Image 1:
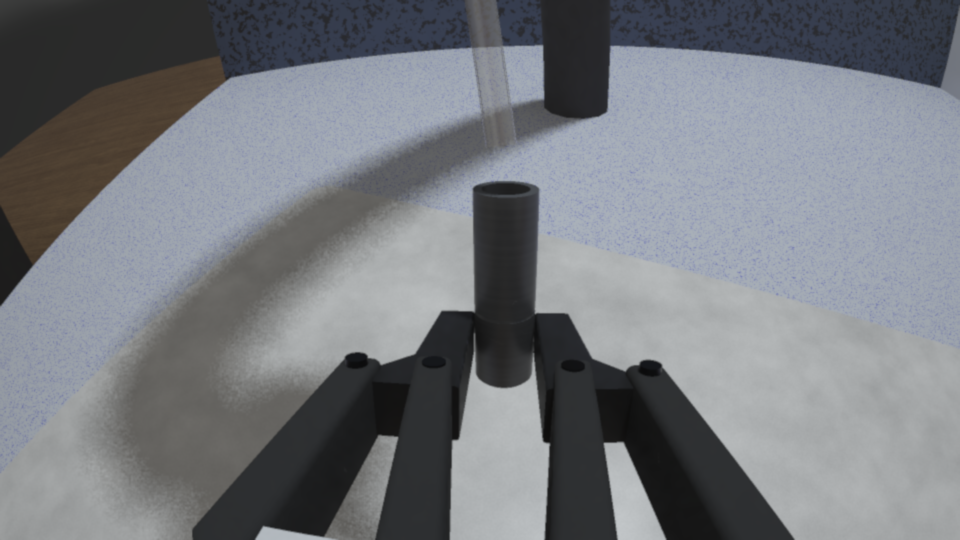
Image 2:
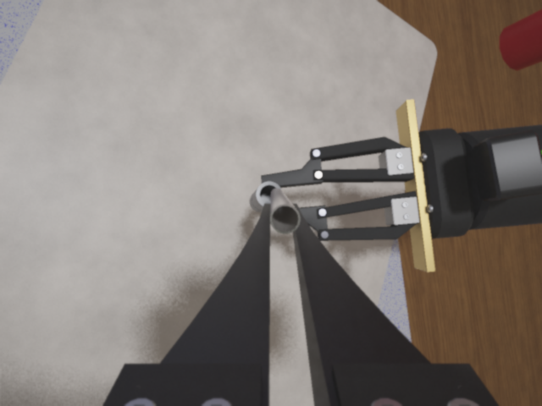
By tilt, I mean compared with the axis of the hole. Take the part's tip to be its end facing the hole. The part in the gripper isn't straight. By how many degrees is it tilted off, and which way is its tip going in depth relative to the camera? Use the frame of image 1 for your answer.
9°, tip toward the camera

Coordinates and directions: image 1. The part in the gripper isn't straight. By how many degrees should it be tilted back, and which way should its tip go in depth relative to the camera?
9°, tip away from the camera

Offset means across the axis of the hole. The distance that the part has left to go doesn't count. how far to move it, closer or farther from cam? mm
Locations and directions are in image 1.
farther, 3 mm

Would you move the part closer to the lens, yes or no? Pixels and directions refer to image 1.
No

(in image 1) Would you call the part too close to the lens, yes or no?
Yes

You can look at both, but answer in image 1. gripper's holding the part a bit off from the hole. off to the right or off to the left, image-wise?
to the left

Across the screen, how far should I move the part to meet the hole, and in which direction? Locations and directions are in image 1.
1 mm to the right

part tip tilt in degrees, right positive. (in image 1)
8
